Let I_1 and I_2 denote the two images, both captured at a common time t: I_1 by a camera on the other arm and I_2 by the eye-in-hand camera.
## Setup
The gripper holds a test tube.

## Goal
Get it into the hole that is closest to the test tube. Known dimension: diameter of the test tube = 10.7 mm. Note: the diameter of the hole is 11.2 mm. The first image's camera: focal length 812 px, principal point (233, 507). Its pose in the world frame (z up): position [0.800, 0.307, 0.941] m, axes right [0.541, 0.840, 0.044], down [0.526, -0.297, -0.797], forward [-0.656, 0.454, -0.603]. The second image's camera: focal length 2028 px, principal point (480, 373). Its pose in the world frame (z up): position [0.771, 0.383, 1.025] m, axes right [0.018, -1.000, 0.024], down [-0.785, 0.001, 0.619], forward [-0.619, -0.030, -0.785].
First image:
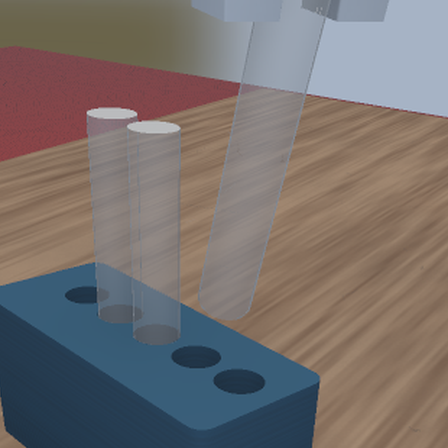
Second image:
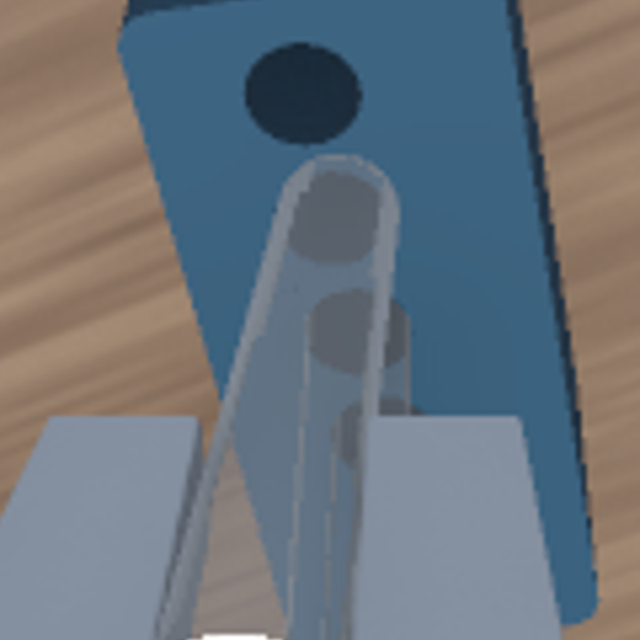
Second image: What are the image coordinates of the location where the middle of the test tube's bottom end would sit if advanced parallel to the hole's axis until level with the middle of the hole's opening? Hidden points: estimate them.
(345, 107)

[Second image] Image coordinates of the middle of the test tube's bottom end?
(339, 208)

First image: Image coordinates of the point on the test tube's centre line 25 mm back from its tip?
(250, 187)

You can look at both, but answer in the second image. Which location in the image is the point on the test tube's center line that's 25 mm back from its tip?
(319, 314)

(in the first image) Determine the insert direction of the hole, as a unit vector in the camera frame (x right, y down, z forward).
[-0.04, 0.80, 0.60]

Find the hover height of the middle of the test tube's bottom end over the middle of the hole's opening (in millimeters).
17.4

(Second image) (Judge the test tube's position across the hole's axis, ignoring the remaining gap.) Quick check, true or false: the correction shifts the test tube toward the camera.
True

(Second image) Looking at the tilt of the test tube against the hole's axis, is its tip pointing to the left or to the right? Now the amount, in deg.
3° right

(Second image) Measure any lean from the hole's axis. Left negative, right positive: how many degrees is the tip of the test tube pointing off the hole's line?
3°

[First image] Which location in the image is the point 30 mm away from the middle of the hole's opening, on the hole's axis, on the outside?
(246, 241)

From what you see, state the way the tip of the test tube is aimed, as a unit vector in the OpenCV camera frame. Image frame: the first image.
[-0.20, 0.65, 0.74]

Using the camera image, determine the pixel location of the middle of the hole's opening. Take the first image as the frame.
(239, 381)

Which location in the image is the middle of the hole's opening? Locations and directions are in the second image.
(303, 95)

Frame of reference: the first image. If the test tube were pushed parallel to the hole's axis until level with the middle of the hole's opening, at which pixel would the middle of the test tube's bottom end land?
(220, 382)

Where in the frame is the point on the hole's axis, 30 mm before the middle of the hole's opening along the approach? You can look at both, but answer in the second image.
(287, 279)

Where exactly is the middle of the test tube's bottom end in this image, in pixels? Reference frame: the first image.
(223, 305)

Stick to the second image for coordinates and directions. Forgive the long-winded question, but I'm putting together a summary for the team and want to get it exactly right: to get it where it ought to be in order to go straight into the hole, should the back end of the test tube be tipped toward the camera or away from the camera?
Away

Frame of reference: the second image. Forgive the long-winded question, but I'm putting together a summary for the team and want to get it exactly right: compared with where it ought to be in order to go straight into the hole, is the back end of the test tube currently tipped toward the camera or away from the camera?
Toward

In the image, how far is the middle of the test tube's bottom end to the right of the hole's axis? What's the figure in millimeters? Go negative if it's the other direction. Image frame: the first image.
-4.0

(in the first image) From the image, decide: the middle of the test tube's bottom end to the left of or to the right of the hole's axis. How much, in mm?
4.0 mm left
